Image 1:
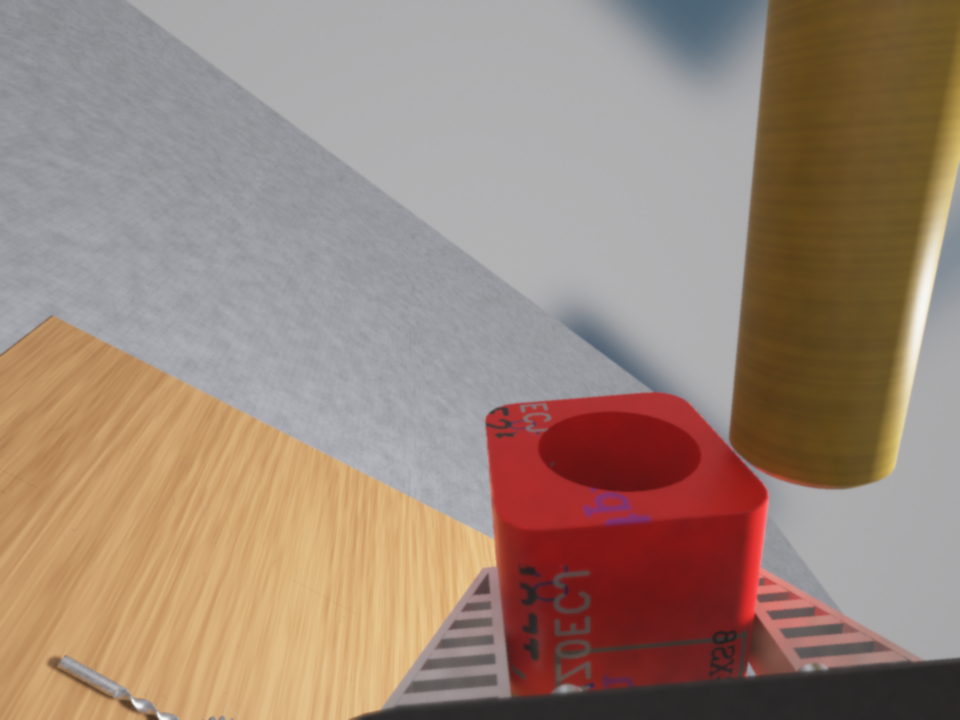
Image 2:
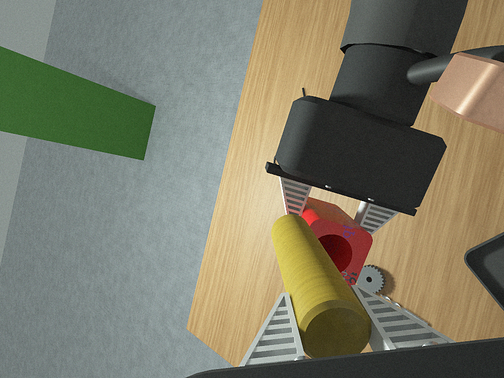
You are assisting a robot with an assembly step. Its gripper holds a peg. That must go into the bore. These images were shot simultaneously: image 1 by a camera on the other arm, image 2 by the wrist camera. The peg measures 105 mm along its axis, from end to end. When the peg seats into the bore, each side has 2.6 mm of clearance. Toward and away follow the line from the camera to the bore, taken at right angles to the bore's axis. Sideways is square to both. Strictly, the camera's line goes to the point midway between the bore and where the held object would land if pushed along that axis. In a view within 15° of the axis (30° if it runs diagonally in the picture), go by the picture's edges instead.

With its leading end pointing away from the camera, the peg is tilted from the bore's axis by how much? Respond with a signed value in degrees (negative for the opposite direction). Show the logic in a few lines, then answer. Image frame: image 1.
If it were straight, the peg would be seen about 62° from end-on
It's seen about 62° from end-on
Its tail end leans 62 - 62 = 0°
So: 0
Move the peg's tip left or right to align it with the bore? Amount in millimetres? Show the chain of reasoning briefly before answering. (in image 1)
Leading end at (805, 454), bore at (616, 446)
Gap along the axis ≈ 0.2 mm
Pushed straight in, it lands at (805, 455)
Its miss has a component of 188.7 px right
Scale that way ≈ 5.42 px/mm
Offset = 188.7 / 5.42 = 34.8 mm
So: Left, 34.8 mm
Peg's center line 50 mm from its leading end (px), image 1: (844, 185)
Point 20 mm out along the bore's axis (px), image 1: (618, 356)
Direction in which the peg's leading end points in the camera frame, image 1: [0.07, 0.94, 0.34]
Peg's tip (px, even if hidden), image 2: (290, 231)
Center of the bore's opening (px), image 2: (330, 255)
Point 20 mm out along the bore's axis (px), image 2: (339, 268)
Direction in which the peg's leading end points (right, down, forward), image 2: [-0.03, -0.21, 0.98]
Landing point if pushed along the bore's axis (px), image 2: (290, 231)
